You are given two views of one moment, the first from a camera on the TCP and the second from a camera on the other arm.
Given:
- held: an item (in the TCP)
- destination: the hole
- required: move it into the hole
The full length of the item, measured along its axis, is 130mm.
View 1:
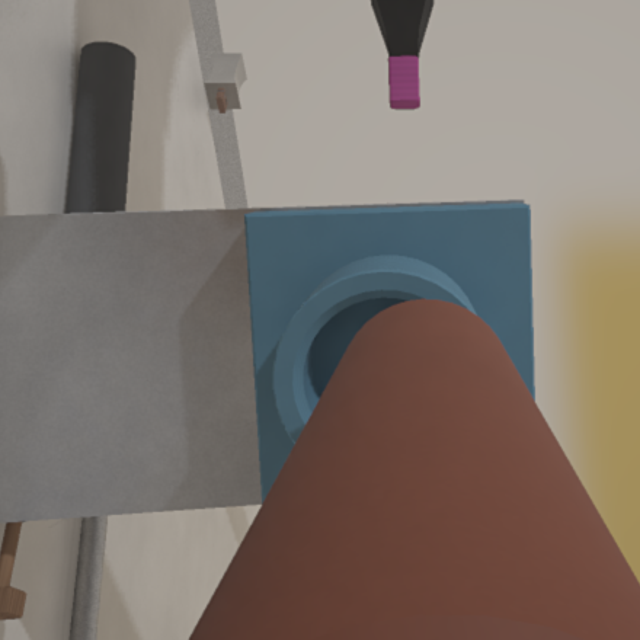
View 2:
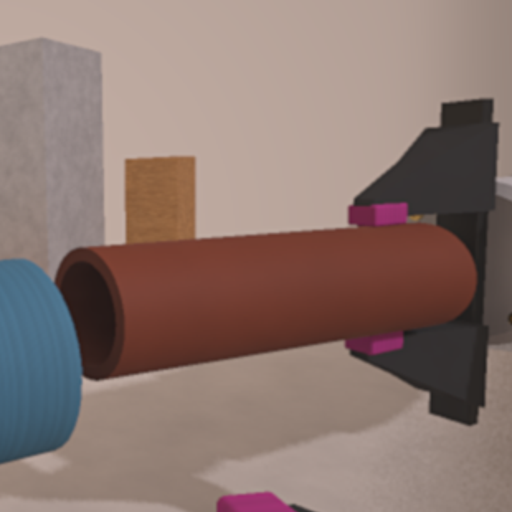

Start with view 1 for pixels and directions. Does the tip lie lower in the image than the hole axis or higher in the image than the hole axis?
Higher
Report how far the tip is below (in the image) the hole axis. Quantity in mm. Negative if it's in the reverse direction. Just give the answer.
-2.7
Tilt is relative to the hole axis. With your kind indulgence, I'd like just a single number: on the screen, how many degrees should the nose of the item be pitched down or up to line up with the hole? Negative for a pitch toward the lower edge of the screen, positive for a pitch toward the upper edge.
+2°
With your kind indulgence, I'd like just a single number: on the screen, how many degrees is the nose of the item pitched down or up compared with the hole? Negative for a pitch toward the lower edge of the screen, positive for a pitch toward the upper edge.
-2°
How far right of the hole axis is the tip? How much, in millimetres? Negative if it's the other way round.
+8.5
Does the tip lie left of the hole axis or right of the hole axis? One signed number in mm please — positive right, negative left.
+8.5
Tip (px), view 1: [426, 384]
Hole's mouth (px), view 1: [385, 379]
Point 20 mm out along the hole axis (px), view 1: [382, 404]
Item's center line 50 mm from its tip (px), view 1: [427, 459]
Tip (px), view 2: [85, 313]
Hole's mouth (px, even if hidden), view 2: [29, 352]
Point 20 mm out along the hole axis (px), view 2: [94, 341]
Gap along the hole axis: 15.5 mm
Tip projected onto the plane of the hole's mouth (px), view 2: [32, 321]
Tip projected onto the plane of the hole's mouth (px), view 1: [424, 366]
